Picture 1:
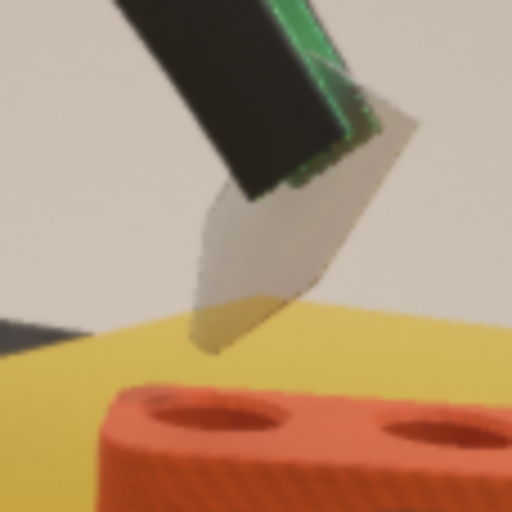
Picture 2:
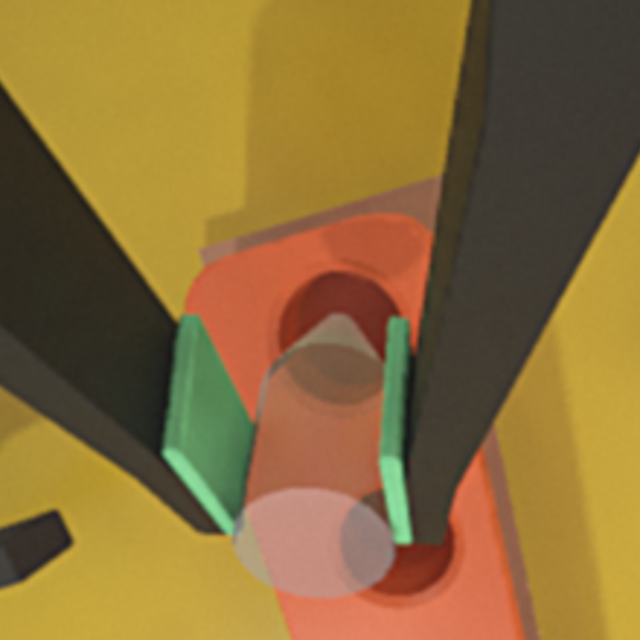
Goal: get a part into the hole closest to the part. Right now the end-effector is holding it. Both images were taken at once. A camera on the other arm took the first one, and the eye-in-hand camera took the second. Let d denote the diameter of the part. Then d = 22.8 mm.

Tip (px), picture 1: [202, 346]
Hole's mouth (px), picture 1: [215, 411]
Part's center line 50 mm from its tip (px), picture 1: [356, 95]
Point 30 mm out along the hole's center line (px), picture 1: [227, 244]
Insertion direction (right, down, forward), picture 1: [-0.05, 0.94, 0.33]
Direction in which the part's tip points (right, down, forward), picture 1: [-0.49, 0.77, 0.40]
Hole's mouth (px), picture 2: [340, 341]
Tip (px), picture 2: [339, 328]
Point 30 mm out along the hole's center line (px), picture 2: [316, 366]
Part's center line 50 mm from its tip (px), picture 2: [314, 537]
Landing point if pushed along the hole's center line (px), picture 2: [346, 320]
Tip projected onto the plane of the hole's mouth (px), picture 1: [198, 407]
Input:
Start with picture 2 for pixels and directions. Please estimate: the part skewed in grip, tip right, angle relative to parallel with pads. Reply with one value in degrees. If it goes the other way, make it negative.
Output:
-3
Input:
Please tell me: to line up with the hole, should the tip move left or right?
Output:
Left
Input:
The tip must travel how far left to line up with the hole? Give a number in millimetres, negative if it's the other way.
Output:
1.3
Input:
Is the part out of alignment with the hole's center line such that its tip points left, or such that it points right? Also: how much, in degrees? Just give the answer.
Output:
Left, 2 degrees
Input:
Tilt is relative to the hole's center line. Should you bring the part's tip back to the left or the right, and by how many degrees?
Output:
The right, 2°
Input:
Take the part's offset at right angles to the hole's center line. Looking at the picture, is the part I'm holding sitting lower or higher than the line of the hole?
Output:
higher
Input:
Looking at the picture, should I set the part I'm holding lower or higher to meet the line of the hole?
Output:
lower
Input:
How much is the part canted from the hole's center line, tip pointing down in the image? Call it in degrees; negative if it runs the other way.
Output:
-27
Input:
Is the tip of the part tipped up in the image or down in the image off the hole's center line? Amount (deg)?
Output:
Up, 27 degrees
